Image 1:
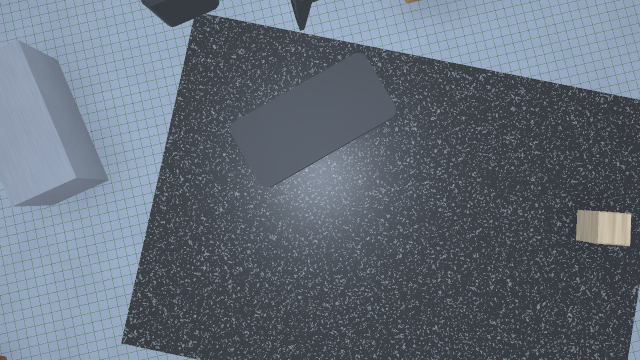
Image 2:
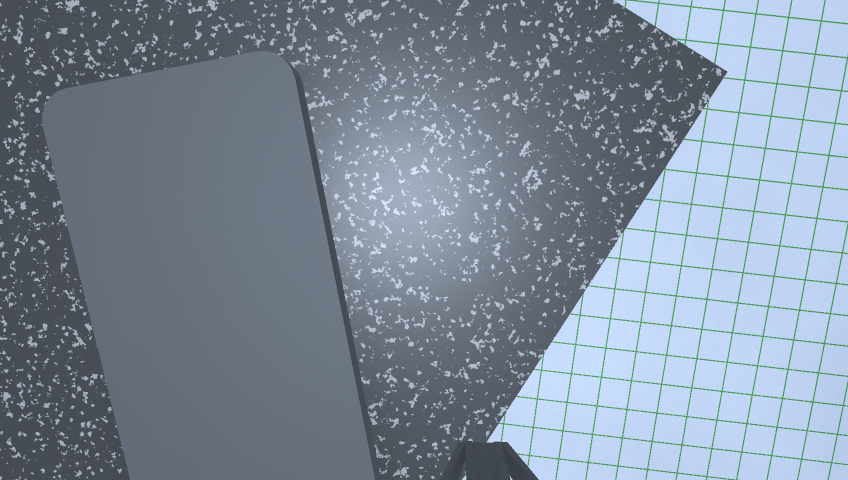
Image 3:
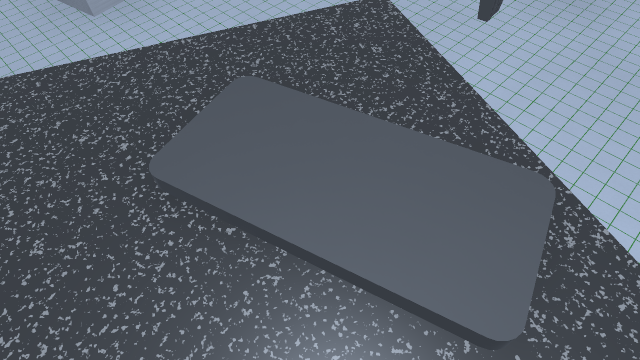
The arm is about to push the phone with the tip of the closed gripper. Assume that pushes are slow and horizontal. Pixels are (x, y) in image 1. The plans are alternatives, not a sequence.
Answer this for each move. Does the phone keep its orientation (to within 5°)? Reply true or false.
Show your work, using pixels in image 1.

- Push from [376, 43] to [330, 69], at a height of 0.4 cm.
Center of mass: [313, 120]
Looking along the push, its line passes 3.7 cm right of the center of mass.
Pushing on the right turns it counterclockwise.
Answer: false

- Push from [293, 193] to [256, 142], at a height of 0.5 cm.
Center of mass: [313, 120]
Looking along the push, its line passes 5.9 cm left of the center of mass.
Pushing on the left turns it clockwise.
Answer: false

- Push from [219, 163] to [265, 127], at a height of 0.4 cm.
Center of mass: [313, 120]
Looking along the push, its line passes 2.5 cm left of the center of mass.
Pushing on the left turns it clockwise.
Answer: false

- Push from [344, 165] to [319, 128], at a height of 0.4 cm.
Center of mass: [313, 120]
Looking along the push, its line passes 0.1 cm right of the center of mass.
That leaves almost no lever to turn it.
Answer: true

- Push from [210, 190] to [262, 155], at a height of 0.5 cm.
Center of mass: [313, 120]
The line of the push goes through the center of mass.
That leaves almost no lever to turn it.
Answer: true
